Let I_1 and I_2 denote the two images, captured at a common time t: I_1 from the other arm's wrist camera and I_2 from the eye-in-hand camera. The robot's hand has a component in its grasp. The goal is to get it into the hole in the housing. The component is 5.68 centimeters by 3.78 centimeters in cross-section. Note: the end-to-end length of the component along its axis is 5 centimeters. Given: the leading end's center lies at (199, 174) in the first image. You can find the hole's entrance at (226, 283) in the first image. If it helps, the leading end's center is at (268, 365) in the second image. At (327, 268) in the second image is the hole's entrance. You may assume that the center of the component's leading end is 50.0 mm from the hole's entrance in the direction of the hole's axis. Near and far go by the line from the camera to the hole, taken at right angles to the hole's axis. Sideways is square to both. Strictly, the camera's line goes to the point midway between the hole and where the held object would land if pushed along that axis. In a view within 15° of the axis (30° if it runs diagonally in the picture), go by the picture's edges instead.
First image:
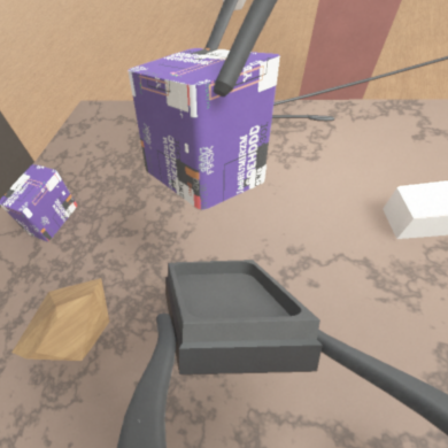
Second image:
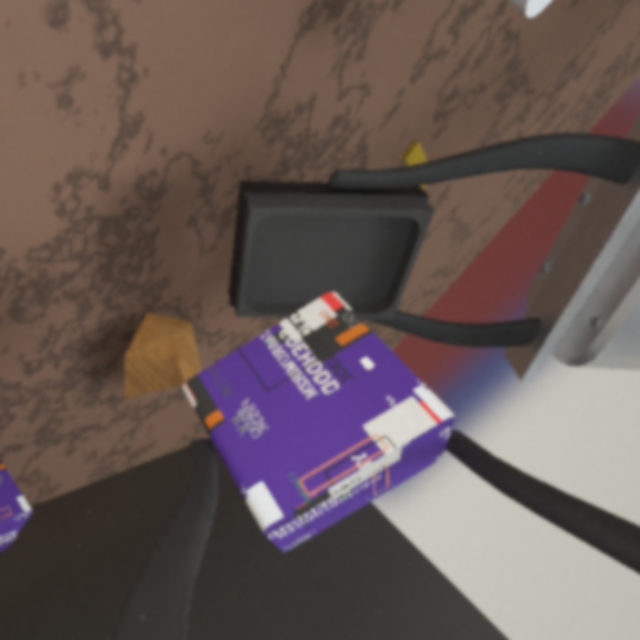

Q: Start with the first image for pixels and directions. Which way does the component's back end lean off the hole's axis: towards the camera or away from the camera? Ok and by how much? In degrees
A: 25 deg towards
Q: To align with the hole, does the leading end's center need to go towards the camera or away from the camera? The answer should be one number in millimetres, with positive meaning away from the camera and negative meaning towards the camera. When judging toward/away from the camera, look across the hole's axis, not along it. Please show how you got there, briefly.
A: The first image: leading end at (199, 174), hole at (226, 283)
The second image: leading end at (268, 365), hole at (327, 268)
Let g be the gap along the axis, d the offset away from the first image's camera, and s the offset to the right in the first image
s ≈ -15.5 mm
In the first image it looks 56.4 mm out along the axis: 0.92 g + 0.39 d + 0.02 s = 56.4
In the second image it looks 21.1 mm out along the axis: 0.57 g - 0.59 d - 0.58 s = 21.1
Solving: g = 49.9 mm, d = 27.7 mm
Final answer: -27.7
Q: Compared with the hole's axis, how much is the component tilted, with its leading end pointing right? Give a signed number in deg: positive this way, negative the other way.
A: +2
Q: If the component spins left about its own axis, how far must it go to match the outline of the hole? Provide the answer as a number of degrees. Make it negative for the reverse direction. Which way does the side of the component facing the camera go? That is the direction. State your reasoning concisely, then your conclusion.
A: Across its leading end, its midline runs from (168, 187) to (228, 161)
Matched to the hole, that would run from (163, 180) to (235, 167)
So it's rolled about 25° right
Final answer: +25
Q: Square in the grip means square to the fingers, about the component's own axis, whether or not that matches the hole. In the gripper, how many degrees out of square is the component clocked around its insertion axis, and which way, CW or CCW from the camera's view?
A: 19° CCW
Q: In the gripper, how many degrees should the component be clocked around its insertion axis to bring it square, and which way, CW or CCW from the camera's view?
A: 19° CW
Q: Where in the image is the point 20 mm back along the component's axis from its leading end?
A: (197, 136)
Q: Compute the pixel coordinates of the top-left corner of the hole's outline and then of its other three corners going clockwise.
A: (172, 263), (250, 260), (309, 315), (188, 319)
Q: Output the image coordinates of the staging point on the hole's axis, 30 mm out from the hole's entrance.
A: (230, 222)
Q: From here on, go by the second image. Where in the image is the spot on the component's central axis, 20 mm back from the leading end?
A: (301, 409)
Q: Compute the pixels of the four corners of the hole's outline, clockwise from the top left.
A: (255, 214), (426, 217), (389, 314), (242, 312)
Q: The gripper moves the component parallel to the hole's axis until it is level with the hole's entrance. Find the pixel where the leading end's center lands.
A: (250, 285)
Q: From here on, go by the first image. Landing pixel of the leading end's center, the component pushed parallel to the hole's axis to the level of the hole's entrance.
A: (196, 263)
